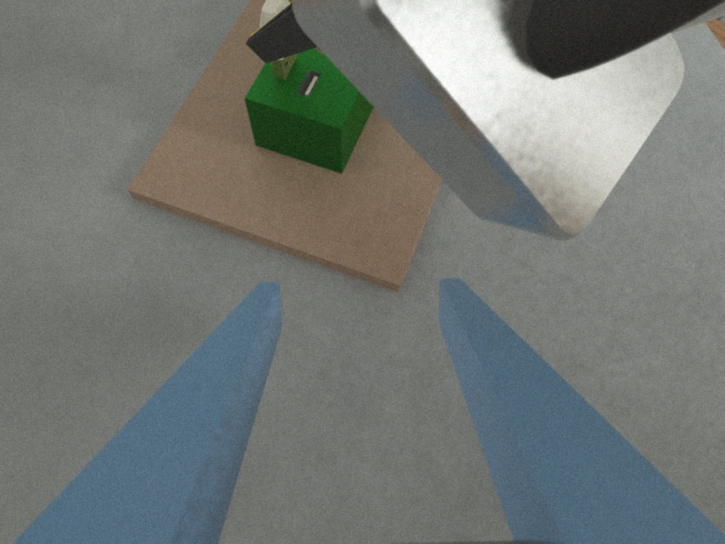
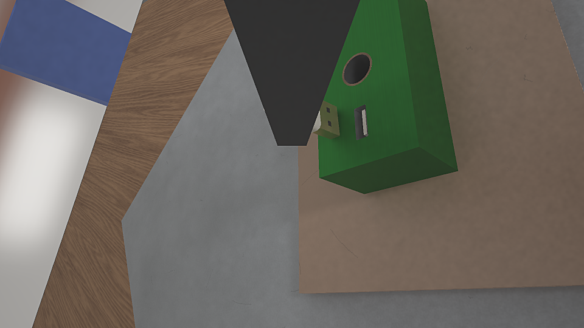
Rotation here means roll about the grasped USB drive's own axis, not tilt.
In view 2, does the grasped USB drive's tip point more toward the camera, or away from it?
away
